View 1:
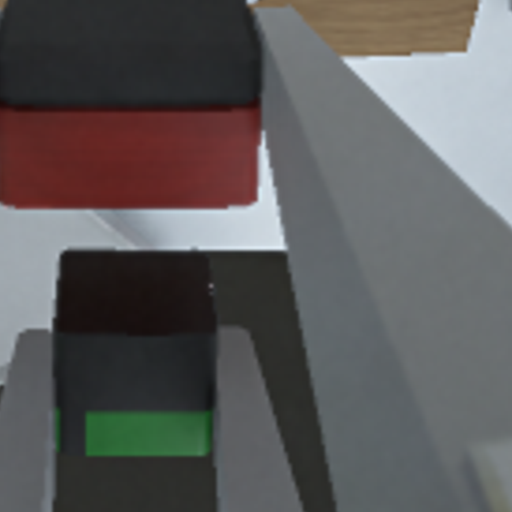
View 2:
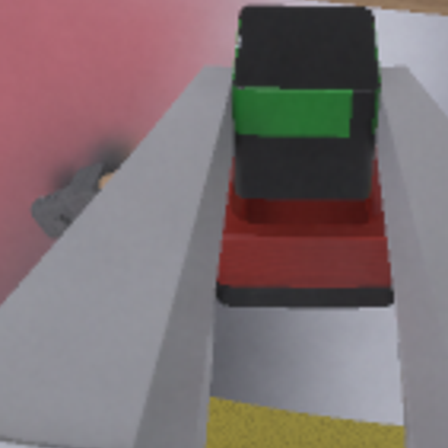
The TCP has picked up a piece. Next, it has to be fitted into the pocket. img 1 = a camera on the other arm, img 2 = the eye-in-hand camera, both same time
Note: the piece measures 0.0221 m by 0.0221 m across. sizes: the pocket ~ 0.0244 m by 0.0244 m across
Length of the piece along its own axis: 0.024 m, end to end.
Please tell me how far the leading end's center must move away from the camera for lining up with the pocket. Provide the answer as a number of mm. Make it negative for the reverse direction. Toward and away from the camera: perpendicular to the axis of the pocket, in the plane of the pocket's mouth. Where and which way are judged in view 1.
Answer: +12.3
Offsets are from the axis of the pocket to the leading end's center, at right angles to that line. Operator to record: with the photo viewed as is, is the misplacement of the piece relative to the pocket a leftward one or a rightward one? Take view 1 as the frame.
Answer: Rightward
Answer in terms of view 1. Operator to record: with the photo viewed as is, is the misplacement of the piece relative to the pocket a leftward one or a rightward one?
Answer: Rightward
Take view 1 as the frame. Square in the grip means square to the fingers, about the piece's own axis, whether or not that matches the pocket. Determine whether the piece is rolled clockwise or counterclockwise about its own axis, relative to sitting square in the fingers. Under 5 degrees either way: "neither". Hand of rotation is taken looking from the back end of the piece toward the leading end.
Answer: neither
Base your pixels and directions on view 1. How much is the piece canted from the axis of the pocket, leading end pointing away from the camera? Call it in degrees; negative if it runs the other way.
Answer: -1
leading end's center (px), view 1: (135, 290)
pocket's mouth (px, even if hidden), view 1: (126, 152)
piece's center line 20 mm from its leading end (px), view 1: (133, 390)
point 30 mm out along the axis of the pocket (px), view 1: (126, 313)
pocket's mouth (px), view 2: (308, 170)
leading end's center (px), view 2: (302, 154)
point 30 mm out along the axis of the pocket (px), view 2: (310, 51)
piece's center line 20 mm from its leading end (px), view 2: (306, 65)
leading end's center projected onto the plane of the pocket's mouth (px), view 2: (301, 217)
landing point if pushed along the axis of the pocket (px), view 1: (135, 193)
